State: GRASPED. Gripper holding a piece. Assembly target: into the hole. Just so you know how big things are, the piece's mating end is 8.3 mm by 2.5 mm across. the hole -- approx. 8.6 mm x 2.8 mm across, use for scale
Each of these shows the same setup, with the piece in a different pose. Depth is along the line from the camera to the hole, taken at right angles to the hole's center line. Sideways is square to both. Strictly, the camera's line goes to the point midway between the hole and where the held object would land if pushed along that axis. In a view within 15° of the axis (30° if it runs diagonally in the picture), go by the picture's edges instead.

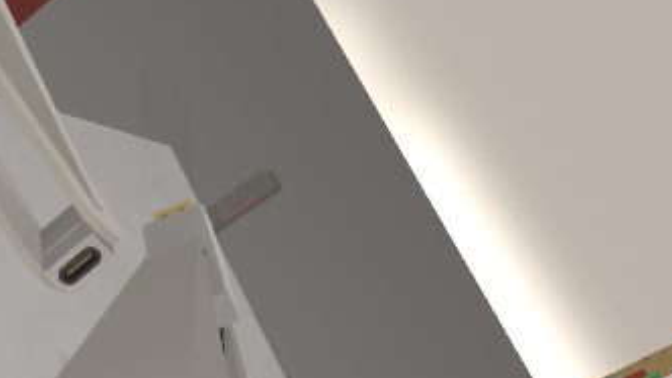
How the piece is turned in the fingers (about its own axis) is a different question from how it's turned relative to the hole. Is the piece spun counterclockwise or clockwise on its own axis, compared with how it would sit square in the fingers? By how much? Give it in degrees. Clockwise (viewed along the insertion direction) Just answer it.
0.2 degrees clockwise
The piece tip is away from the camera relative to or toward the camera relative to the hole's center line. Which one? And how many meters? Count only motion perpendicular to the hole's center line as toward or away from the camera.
0.0094 m toward
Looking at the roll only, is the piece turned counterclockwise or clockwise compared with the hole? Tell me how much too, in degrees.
18.4 degrees clockwise
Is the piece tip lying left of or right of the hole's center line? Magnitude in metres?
0.0213 m right
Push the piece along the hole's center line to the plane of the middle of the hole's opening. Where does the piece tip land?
(167, 196)

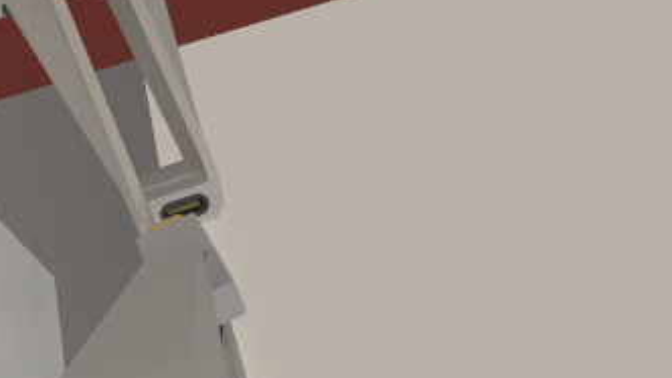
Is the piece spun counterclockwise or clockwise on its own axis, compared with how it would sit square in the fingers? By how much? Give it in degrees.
0.0 degrees
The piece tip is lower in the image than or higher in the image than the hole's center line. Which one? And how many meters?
0.0022 m lower
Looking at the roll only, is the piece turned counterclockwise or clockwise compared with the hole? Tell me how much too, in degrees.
6.9 degrees counterclockwise
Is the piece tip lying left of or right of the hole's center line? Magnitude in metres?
0.0050 m left
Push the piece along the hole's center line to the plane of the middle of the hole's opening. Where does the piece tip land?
(160, 220)

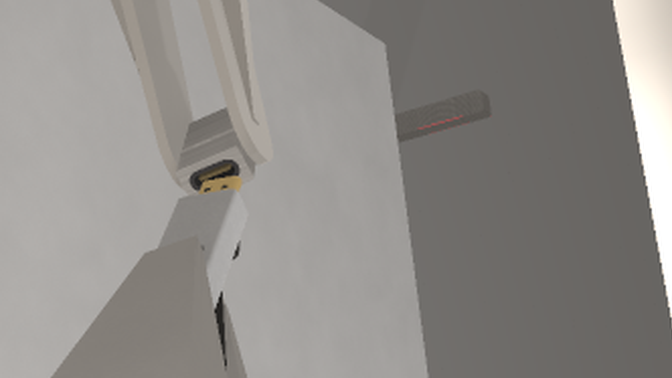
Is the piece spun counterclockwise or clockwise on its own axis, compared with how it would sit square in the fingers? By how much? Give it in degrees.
1.6 degrees clockwise
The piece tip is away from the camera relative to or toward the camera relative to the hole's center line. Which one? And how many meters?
0.0006 m toward
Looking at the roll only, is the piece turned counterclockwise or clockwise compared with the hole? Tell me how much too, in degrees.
6.8 degrees clockwise
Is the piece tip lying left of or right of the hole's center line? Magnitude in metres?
0.0018 m right
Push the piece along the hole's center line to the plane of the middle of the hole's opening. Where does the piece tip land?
(224, 174)

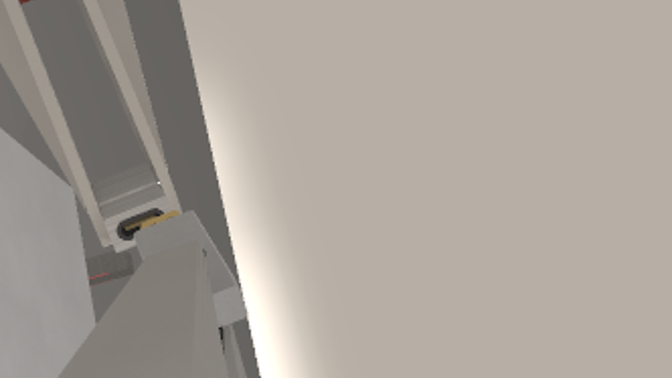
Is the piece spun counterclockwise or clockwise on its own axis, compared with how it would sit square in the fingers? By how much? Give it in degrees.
3.1 degrees clockwise
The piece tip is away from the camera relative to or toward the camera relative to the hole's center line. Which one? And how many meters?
0.0012 m toward
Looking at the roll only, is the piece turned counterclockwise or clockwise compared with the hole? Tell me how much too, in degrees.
0.6 degrees clockwise
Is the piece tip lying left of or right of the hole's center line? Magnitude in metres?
0.0038 m right
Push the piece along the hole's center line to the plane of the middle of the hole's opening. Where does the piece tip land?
(155, 211)
